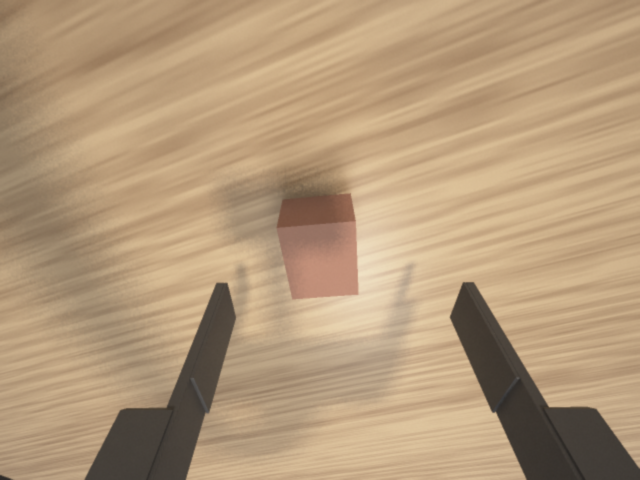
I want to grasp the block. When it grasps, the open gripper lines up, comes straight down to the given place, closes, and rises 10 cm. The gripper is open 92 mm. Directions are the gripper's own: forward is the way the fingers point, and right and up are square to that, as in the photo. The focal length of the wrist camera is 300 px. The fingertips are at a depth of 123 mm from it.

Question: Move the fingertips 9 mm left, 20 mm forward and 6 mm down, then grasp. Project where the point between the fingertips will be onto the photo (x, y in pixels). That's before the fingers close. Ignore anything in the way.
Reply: [321, 278]

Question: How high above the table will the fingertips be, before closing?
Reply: 30 mm

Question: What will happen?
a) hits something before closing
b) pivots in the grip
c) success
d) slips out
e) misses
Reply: e

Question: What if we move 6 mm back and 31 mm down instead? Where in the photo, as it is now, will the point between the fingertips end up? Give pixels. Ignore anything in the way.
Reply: [341, 357]
